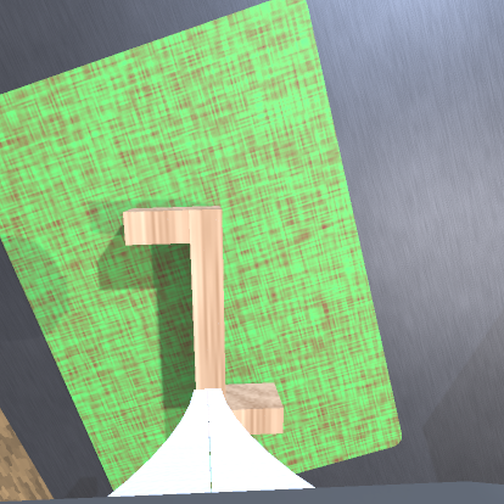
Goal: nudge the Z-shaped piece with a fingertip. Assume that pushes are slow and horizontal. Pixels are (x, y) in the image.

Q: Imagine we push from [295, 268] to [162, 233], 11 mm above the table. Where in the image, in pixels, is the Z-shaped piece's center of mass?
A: [208, 321]

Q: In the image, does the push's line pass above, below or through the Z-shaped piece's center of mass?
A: Above it

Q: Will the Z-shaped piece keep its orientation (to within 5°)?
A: No
